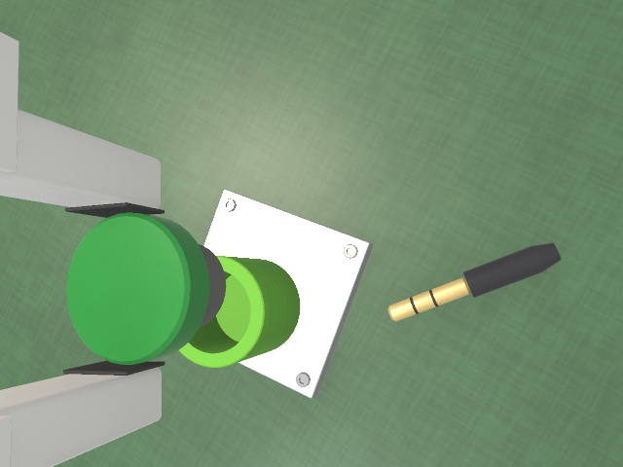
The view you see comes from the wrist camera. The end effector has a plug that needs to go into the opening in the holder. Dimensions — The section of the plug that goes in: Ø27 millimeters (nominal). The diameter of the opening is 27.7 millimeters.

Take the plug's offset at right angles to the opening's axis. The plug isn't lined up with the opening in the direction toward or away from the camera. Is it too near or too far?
Too near

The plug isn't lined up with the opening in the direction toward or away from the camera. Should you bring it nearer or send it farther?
Farther

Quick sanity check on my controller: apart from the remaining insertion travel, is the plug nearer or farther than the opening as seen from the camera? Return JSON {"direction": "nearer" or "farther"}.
{"direction": "nearer"}

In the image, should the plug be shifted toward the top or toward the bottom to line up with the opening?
Toward the bottom

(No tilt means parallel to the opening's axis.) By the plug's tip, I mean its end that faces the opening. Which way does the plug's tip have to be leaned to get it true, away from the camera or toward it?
Away

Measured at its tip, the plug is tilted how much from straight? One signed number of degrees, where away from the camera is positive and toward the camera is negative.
-3°
